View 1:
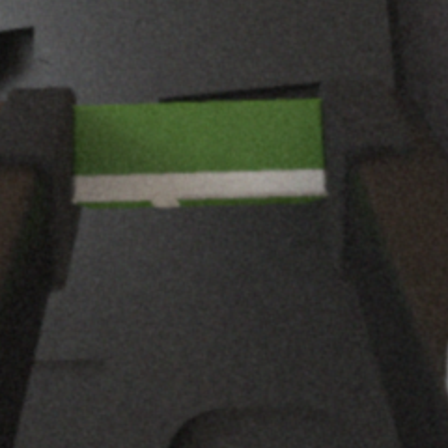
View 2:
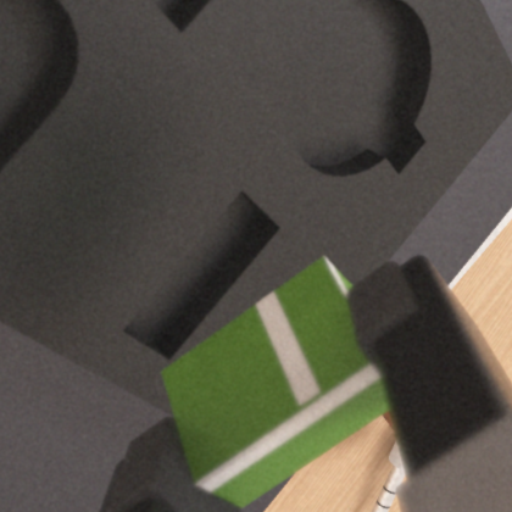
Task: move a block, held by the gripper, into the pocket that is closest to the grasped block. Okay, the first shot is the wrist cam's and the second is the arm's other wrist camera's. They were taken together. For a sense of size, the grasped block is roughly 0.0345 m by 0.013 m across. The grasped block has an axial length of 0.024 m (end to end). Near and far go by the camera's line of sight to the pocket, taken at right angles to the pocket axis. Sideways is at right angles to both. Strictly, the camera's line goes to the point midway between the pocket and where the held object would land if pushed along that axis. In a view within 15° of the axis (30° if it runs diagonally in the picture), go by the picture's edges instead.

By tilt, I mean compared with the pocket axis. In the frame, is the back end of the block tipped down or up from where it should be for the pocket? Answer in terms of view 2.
down

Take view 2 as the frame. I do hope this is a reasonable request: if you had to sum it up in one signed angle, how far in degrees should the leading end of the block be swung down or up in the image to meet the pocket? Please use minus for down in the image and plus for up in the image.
-19°

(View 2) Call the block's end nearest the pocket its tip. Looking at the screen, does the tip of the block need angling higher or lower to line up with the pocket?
Lower

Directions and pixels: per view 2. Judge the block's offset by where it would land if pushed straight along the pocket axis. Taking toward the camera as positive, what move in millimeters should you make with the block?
-9.3 mm

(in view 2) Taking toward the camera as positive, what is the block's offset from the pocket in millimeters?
9.3 mm
